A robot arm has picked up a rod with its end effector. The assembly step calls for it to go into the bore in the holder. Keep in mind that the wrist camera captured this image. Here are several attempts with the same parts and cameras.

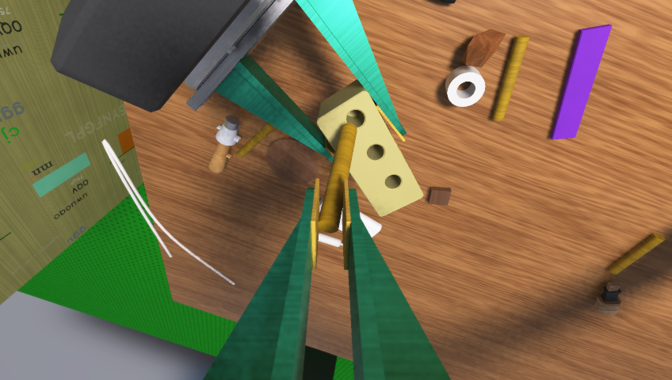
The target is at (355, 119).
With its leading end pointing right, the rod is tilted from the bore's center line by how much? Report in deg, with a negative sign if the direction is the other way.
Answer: 13

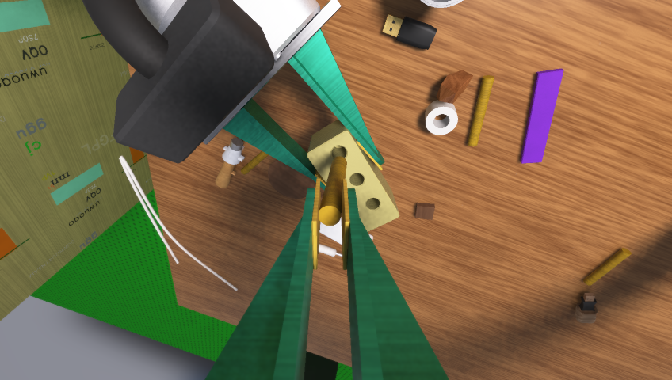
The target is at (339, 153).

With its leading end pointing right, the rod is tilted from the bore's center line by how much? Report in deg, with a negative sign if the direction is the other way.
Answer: 4

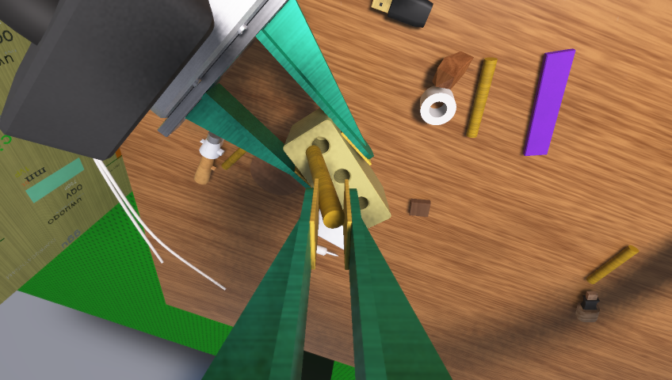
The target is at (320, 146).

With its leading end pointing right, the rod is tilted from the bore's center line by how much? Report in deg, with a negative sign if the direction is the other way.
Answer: -11

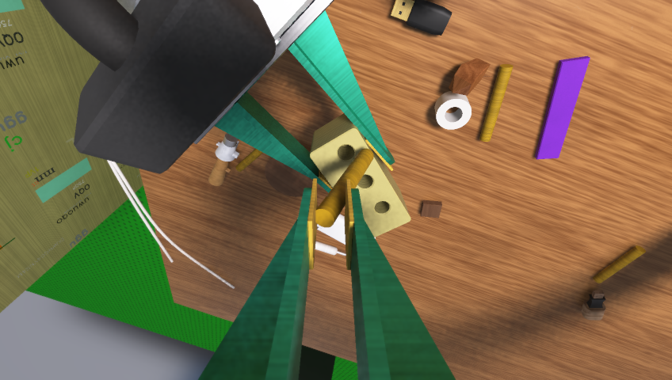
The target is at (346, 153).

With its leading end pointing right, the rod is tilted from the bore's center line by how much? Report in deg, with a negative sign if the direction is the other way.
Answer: 20

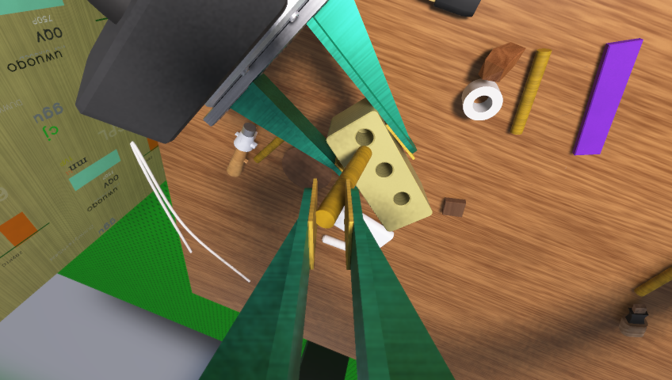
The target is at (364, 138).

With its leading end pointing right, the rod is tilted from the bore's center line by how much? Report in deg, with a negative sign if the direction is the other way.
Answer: 16

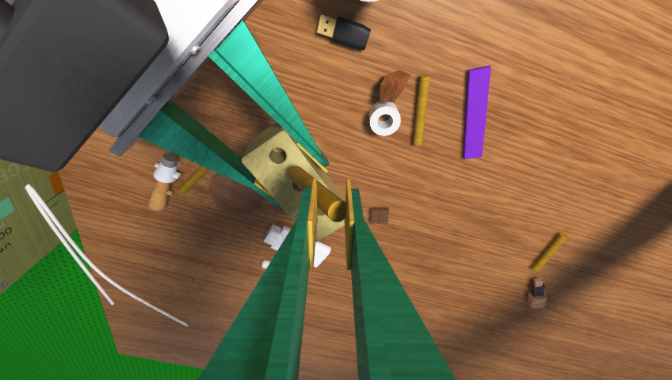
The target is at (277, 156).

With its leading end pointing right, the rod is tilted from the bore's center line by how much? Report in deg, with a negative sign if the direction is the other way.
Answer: -14

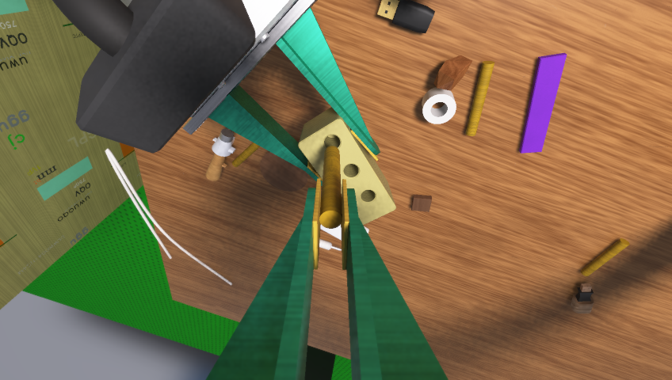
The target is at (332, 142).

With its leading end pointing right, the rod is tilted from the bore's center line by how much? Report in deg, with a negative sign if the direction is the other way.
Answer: 0

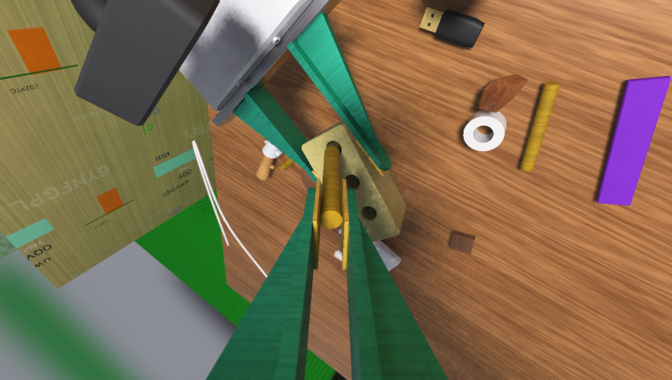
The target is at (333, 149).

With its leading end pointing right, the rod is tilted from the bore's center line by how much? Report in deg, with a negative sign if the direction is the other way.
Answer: -19
